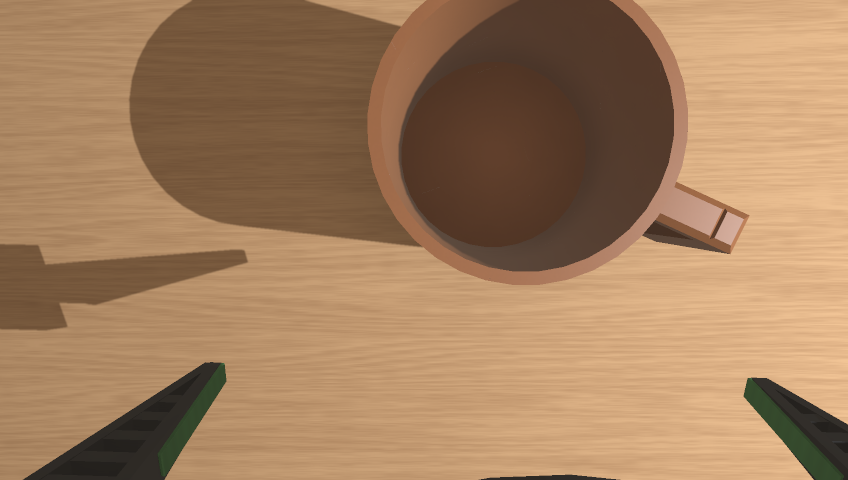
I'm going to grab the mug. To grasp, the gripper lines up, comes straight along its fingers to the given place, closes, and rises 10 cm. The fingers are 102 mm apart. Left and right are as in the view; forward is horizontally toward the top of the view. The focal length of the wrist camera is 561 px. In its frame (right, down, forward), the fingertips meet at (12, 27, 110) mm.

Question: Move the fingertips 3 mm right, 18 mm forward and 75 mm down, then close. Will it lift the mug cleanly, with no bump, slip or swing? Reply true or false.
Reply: false

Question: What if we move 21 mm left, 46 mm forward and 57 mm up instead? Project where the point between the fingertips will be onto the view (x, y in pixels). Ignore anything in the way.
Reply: (303, 80)

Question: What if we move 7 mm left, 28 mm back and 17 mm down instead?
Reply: (446, 475)

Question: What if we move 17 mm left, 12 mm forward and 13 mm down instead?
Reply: (400, 308)

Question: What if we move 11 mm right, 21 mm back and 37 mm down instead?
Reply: (514, 414)
